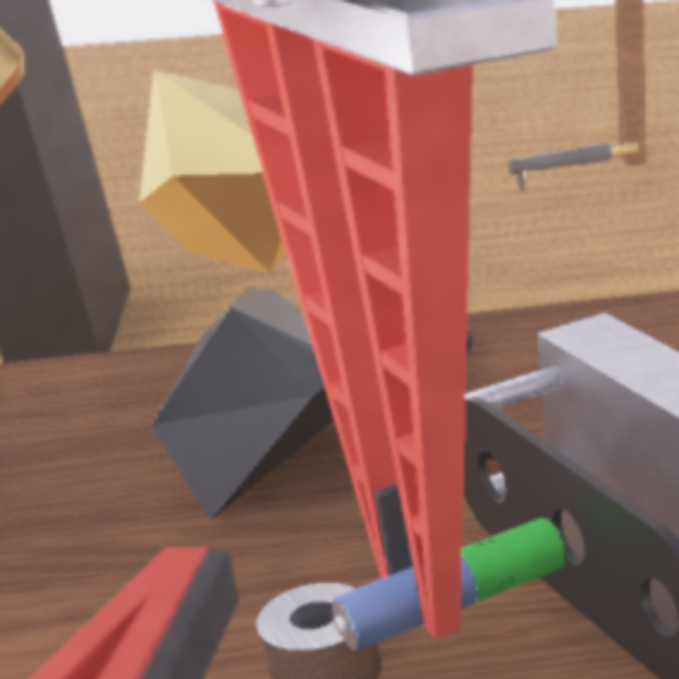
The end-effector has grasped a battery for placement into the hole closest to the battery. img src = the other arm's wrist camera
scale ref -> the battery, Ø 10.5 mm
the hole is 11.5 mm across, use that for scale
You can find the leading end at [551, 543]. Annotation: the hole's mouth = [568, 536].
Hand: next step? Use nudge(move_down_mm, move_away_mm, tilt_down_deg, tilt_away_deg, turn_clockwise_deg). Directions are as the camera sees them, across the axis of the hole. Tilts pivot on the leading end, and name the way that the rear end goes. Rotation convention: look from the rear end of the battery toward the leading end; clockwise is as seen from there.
nudge(0.0, 0.0, 0, 0, 0)
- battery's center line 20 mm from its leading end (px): [461, 578]
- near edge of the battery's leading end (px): [562, 539]
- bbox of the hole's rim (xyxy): [552, 508, 584, 564]
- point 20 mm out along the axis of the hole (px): [479, 571]
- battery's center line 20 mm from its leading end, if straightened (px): [461, 578]
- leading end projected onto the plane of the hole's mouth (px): [568, 536]
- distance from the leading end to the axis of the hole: 0 mm
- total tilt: 0 degrees
